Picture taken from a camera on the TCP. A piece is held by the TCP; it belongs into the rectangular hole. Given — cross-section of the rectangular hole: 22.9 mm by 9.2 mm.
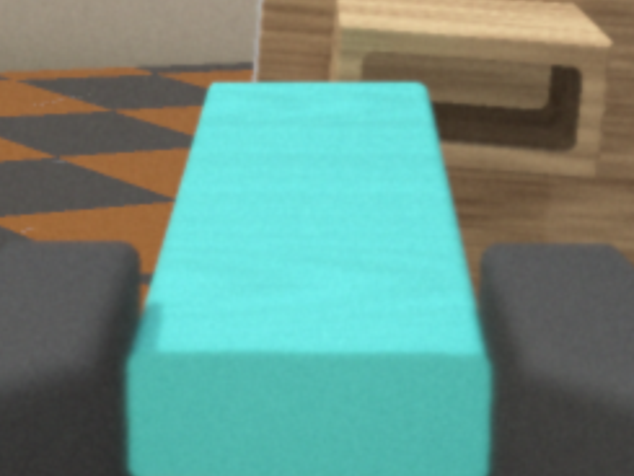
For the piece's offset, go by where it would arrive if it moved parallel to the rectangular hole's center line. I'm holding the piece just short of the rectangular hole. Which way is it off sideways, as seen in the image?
Left.
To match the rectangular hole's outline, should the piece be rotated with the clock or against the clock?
with
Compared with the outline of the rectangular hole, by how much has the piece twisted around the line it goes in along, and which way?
Anticlockwise, 4°.
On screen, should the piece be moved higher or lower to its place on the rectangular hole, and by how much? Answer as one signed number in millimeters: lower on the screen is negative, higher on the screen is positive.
+1.7 mm
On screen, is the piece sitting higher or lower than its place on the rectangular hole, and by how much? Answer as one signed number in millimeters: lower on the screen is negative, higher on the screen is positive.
-1.7 mm
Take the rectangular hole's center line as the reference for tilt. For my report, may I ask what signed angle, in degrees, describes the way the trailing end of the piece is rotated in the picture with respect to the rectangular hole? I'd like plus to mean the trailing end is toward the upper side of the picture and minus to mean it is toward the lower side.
-2°
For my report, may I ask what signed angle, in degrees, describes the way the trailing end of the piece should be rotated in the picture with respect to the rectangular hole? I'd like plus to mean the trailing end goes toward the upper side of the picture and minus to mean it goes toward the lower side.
+2°
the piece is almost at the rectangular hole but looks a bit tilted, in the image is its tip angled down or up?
its tip is angled up.
